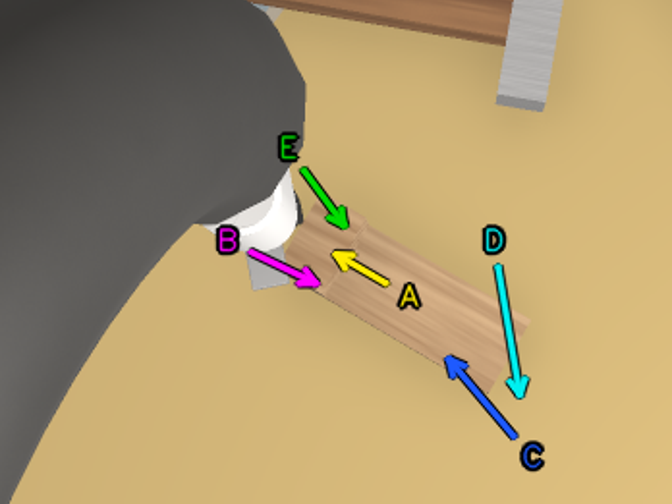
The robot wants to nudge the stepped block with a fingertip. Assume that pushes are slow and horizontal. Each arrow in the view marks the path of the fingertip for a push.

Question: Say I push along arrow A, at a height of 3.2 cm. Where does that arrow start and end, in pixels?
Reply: From (386, 283) to (335, 254)

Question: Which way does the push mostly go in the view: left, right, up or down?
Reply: left

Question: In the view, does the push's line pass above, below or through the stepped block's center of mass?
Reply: Through it

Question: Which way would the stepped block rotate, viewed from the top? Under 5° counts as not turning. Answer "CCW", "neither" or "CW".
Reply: neither
